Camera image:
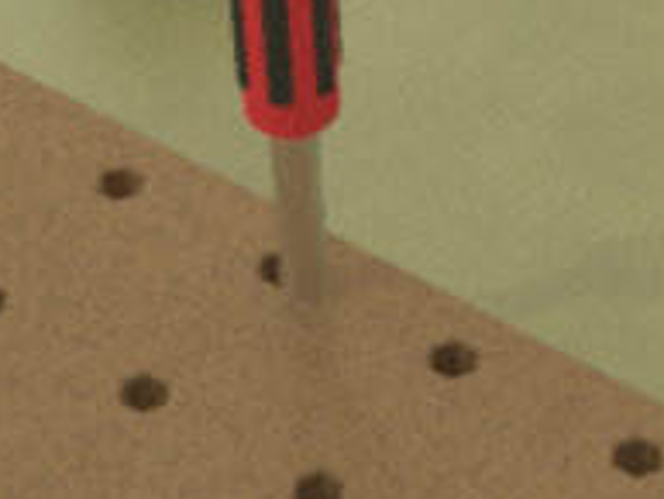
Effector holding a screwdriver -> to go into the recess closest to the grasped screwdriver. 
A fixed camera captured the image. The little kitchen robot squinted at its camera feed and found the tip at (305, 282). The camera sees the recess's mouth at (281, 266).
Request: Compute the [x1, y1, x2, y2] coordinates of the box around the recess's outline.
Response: [257, 249, 304, 283]
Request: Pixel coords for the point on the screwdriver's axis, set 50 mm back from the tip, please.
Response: (287, 41)
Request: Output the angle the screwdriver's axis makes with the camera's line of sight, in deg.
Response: 45 degrees
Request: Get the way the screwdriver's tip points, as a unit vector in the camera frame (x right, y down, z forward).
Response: [0.08, 0.76, 0.65]
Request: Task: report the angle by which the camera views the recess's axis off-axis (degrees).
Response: 46 degrees
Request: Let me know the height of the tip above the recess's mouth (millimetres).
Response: 2.2 mm
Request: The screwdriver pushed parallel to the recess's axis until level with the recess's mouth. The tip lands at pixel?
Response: (305, 292)
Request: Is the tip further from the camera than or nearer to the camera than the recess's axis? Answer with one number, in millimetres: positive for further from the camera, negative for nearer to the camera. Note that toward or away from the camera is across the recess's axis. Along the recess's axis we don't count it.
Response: -6.3
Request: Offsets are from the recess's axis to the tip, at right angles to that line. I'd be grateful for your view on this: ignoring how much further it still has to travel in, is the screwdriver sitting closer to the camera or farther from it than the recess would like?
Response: closer
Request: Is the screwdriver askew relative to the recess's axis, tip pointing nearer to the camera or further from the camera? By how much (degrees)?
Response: 0 degrees
